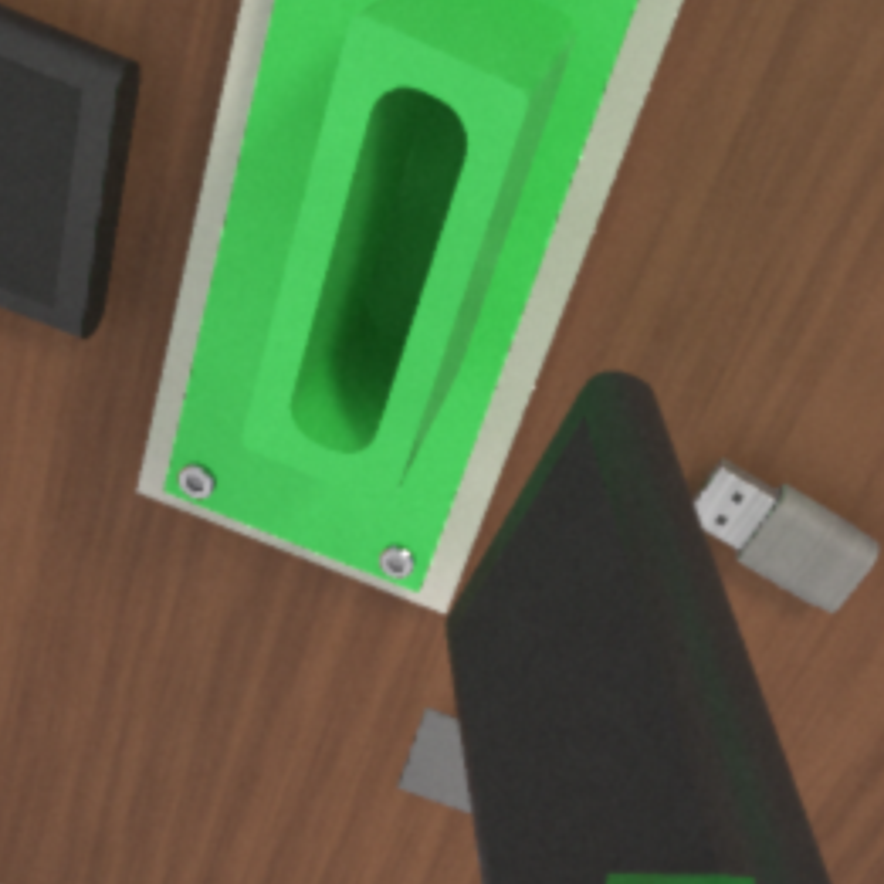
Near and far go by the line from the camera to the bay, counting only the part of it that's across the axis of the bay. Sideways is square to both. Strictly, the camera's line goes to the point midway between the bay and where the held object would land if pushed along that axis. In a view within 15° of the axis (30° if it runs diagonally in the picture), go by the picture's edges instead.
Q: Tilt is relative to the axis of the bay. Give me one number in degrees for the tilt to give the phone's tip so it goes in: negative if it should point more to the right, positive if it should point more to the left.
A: -19°
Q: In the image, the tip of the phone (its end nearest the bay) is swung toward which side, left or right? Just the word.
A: left
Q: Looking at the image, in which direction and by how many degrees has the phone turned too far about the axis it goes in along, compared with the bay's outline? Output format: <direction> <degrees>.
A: clockwise 8
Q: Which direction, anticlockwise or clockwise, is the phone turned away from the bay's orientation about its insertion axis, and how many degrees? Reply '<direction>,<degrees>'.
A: clockwise,8
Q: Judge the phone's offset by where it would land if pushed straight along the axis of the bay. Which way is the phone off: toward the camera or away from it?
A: Away from the camera, 12.9 mm.
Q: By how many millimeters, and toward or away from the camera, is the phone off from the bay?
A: 12.9 mm away from the camera.
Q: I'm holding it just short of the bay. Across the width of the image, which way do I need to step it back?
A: To the left.
